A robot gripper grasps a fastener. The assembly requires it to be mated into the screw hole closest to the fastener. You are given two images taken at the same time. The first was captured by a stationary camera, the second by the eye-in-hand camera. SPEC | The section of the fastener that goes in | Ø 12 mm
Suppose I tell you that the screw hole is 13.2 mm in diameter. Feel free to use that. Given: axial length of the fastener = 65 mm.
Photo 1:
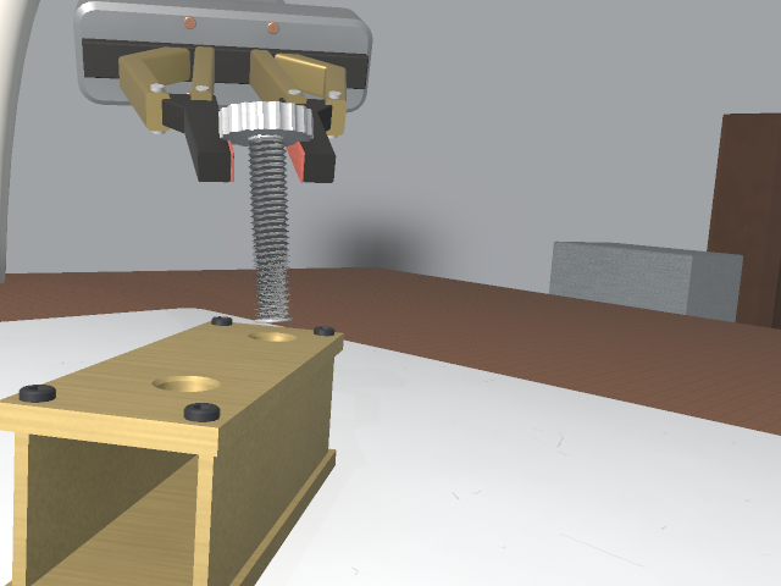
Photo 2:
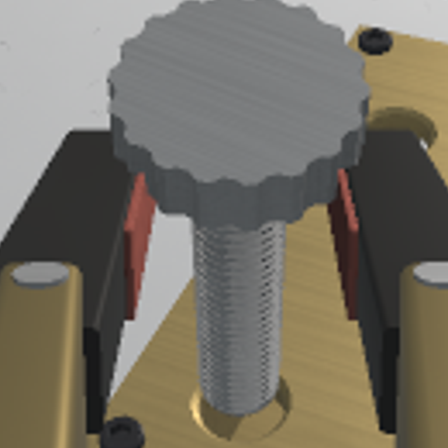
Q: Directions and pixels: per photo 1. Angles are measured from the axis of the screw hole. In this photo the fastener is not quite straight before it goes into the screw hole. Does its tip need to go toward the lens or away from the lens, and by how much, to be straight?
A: Away from the lens, 8°
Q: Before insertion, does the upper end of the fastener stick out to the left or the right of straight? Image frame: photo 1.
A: left
